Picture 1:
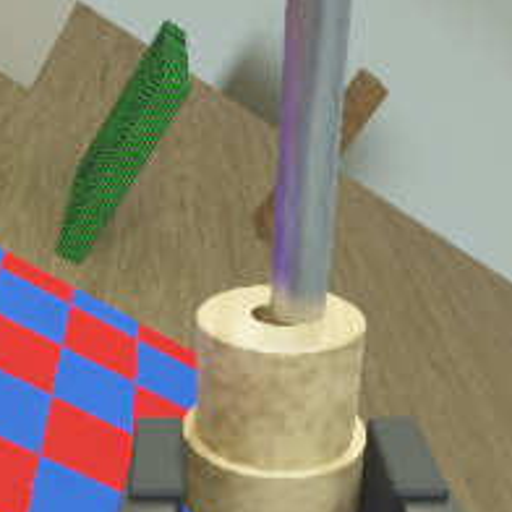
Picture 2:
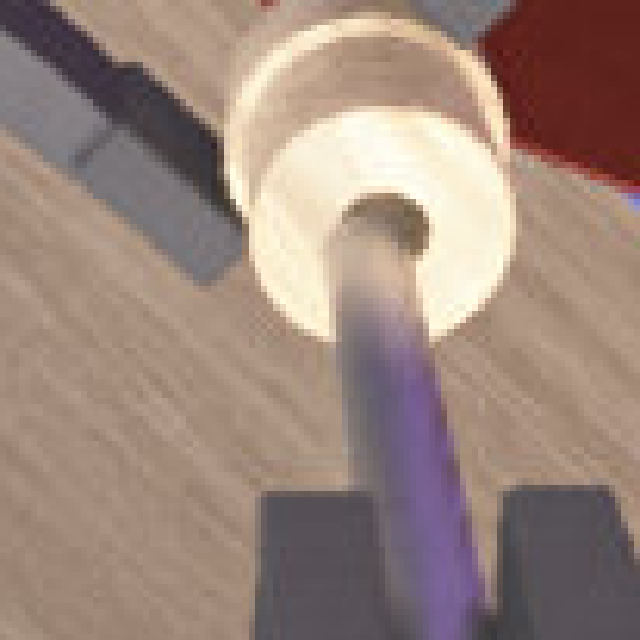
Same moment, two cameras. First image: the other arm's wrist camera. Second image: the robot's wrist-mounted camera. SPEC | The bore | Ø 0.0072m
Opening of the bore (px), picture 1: x=280, y=314
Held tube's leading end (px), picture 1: x=297, y=312
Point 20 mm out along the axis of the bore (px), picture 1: x=290, y=146
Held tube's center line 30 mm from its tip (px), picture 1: x=315, y=48
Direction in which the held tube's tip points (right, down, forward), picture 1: [-0.01, 0.91, 0.42]
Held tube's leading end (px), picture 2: x=365, y=253
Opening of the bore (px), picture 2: x=382, y=233
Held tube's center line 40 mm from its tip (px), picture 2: x=419, y=559
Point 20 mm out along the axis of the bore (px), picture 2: x=408, y=364
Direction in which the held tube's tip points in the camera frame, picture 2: [-0.04, -0.48, 0.88]
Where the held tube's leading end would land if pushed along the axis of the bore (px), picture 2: x=365, y=252
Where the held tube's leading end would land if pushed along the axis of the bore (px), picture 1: x=297, y=313

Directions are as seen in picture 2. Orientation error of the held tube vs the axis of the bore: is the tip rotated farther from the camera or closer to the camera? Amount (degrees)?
0.0°

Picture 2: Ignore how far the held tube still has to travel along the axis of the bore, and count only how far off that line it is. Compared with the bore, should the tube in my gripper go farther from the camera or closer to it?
It should go closer to the camera.

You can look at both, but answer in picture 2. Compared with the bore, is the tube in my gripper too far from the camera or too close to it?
It's too far from the camera.

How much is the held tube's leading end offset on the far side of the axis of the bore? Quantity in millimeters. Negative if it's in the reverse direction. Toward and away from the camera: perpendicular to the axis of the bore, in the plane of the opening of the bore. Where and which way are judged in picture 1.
0

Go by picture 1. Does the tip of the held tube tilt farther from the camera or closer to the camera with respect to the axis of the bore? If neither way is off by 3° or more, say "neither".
neither
